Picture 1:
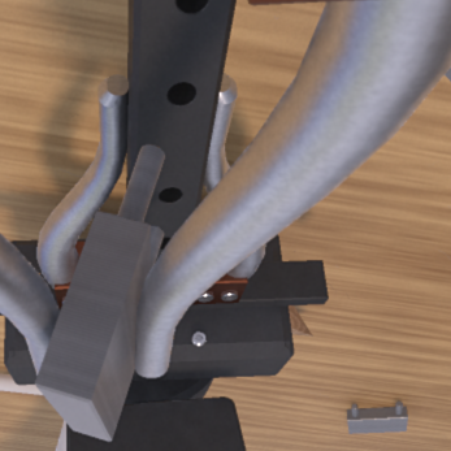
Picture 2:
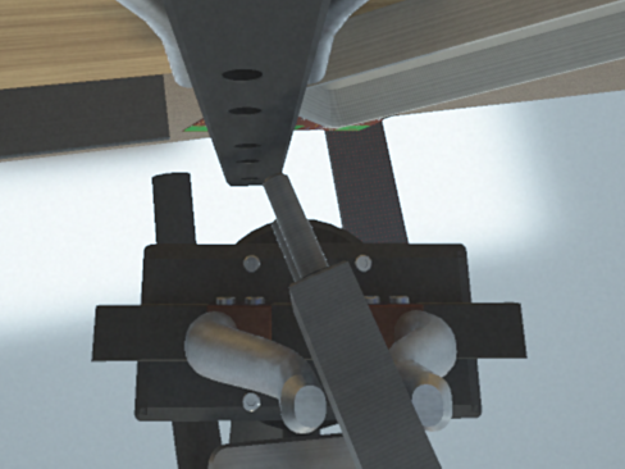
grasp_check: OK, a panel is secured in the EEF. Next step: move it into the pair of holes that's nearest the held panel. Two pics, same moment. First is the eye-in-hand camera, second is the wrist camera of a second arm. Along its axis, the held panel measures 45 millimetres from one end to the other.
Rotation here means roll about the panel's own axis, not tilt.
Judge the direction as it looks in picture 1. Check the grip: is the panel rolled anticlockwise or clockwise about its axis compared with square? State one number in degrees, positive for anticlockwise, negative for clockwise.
5
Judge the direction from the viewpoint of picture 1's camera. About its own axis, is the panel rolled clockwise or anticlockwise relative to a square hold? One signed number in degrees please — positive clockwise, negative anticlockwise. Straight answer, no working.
-5
